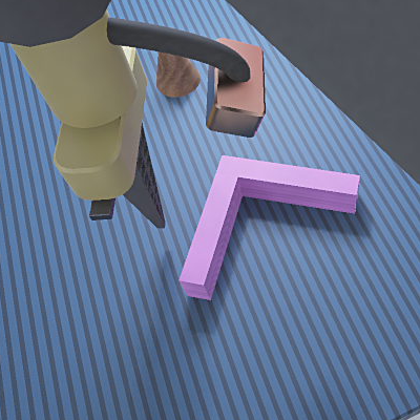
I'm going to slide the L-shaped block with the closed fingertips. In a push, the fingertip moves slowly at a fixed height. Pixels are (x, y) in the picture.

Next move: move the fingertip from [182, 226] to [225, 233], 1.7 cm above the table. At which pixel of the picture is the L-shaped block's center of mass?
[255, 206]

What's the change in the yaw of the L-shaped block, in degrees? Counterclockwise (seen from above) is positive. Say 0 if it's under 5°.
13
